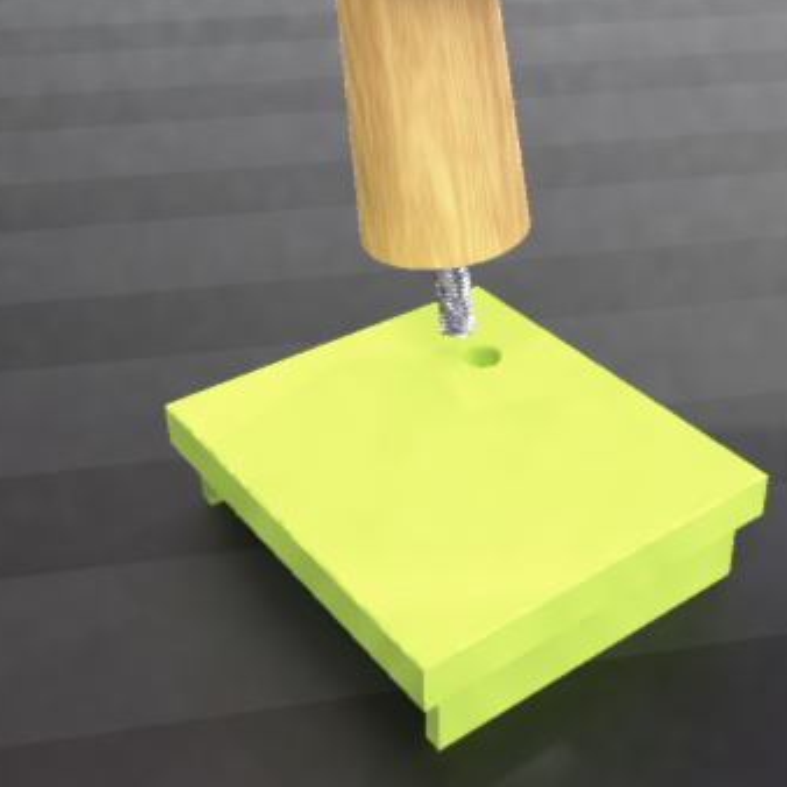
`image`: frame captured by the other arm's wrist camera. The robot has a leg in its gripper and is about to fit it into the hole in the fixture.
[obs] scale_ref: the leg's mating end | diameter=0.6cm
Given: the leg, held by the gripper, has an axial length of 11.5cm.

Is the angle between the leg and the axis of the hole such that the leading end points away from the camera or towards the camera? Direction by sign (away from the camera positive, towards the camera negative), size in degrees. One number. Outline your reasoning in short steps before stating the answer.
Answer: If it were straight, the leg would be seen about 58° from end-on
It's seen about 60° from end-on
Its back end leans 60 - 58 = 2° away from the camera, so its leading end points towards the camera
Answer: -2
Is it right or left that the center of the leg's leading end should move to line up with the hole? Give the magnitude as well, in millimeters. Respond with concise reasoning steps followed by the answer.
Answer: Leading end at [457, 330], hole at [481, 355]
Gap along the axis ≈ 3.4 mm
Pushed straight in, it lands at [458, 347]
Its miss has a component of 23.9 px left
Scale that way ≈ 5.87 px/mm
Offset = 23.9 / 5.87 = 4.1 mm
Answer: 4.1 mm right
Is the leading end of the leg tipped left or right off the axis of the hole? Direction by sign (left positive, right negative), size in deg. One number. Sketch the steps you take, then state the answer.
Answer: Leading end at [457, 330]
50 mm back along its center line: [423, 45]
If it were straight, that would be at [454, 46]
The difference has a component of 32.0 px left
At about 6.67 px/mm, that's 32.0 / 6.67 = 4.8 mm
Its back end leans asin(4.8 / 50) = 6° that way, so its leading end points right
Answer: -6
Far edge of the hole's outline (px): [481, 345]
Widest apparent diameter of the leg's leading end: 34 px
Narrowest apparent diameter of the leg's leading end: 17 px
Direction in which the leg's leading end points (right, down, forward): [0.09, 0.86, 0.50]
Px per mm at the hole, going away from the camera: 3.2
